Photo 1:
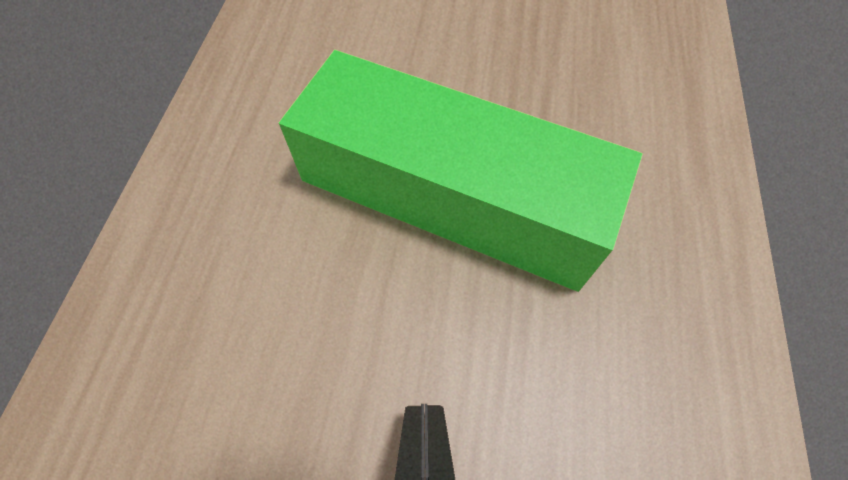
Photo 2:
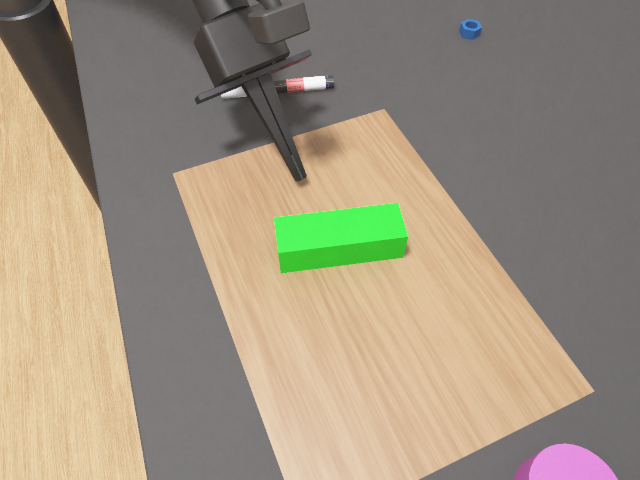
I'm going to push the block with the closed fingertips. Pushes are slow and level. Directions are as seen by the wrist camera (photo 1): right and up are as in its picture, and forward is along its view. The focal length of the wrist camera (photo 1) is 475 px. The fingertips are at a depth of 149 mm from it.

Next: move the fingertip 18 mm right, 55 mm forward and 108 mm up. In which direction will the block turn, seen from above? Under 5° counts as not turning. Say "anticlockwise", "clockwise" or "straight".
anticlockwise
